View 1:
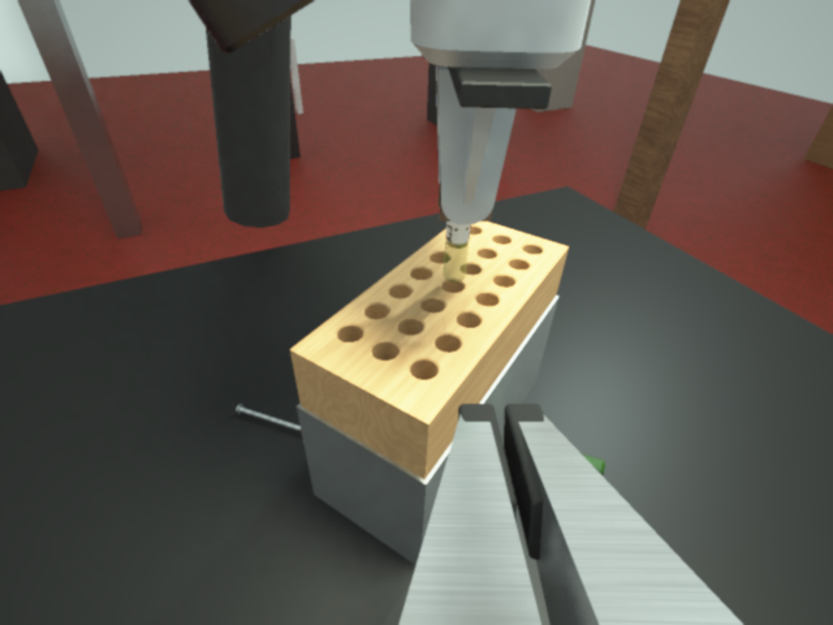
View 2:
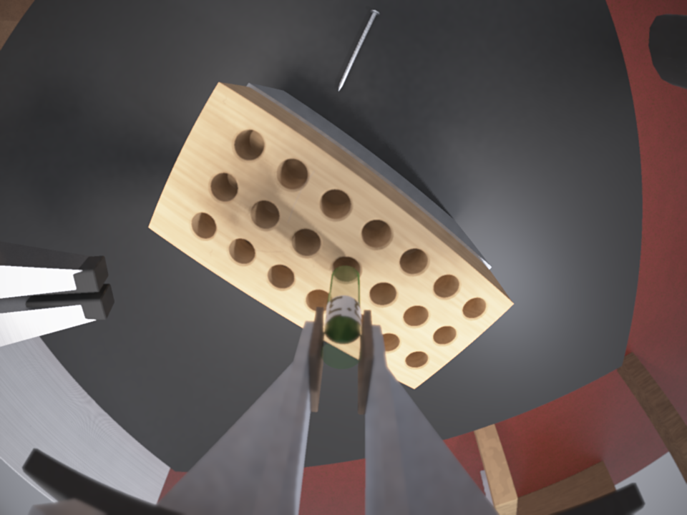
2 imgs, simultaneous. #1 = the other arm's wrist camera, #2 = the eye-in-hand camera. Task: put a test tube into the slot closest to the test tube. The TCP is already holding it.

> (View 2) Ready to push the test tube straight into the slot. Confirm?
Yes. It's lined up and straight, so guide it straight in.
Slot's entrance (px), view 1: (453, 285)
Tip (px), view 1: (454, 276)
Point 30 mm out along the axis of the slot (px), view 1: (458, 228)
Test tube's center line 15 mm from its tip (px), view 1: (456, 248)
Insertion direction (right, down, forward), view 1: [-0.03, 0.78, 0.62]
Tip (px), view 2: (345, 277)
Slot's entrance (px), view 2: (346, 270)
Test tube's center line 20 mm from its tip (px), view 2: (343, 309)
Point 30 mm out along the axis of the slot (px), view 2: (343, 319)
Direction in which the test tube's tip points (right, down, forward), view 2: [0.03, -0.46, 0.89]
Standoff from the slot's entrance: 5.2 mm
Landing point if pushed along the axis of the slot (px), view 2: (346, 270)
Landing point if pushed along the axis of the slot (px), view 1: (453, 285)

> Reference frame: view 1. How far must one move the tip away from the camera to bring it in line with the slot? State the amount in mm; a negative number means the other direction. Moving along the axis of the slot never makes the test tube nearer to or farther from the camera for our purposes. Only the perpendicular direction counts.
0.0
